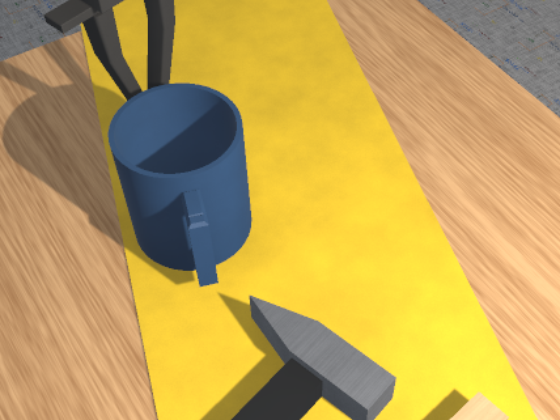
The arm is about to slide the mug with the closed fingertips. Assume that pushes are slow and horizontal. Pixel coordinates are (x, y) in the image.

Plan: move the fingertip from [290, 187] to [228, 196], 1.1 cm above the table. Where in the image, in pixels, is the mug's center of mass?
[188, 192]

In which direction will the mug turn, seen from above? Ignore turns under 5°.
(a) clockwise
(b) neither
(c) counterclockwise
c
